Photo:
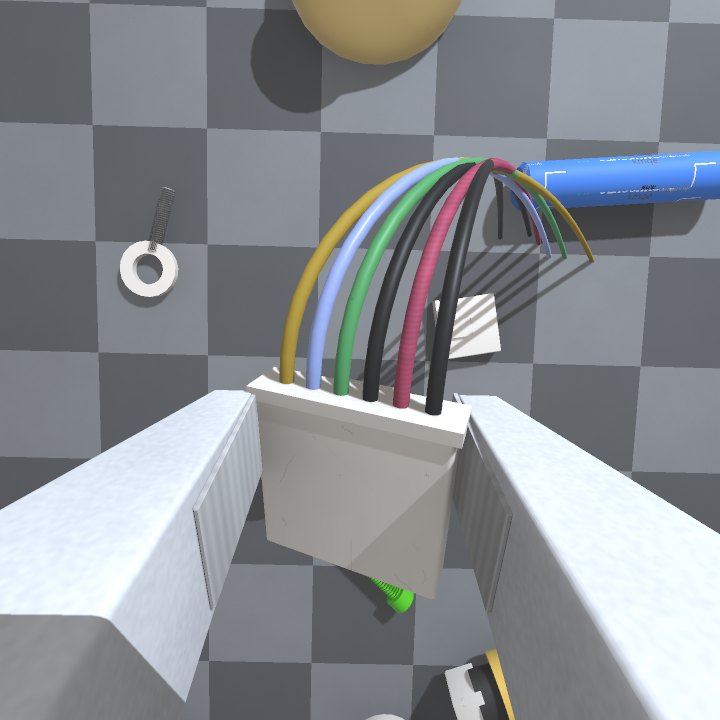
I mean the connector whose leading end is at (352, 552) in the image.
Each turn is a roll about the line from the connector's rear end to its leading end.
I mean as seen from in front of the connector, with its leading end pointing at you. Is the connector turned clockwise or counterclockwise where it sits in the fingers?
Counterclockwise

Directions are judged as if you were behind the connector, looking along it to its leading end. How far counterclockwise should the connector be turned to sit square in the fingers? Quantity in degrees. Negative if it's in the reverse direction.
22

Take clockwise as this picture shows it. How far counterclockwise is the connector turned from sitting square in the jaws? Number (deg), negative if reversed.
-22
